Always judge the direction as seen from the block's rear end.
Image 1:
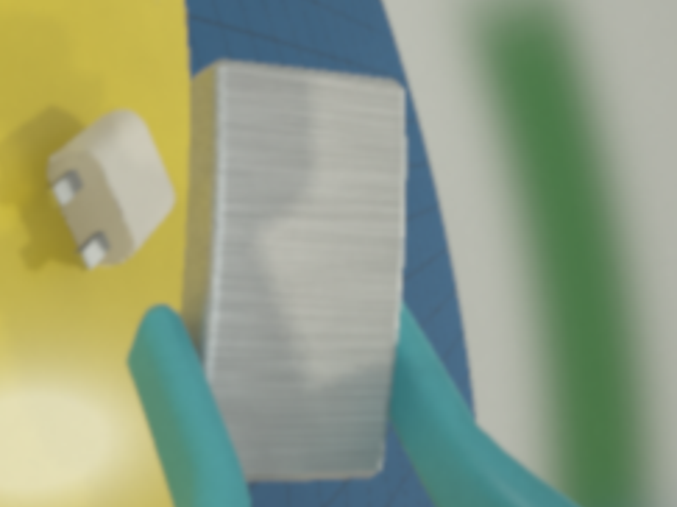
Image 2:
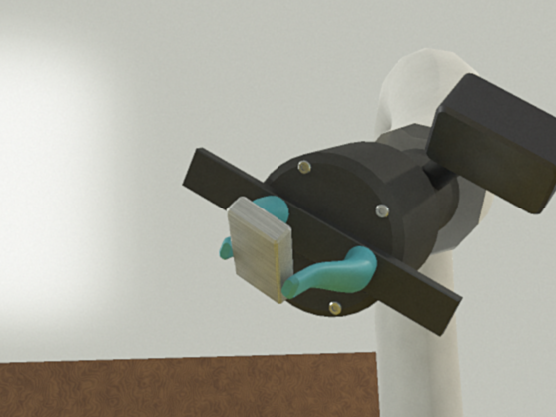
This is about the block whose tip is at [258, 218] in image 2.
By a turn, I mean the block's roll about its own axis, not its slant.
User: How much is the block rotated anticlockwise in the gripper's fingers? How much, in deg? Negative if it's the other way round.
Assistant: 6
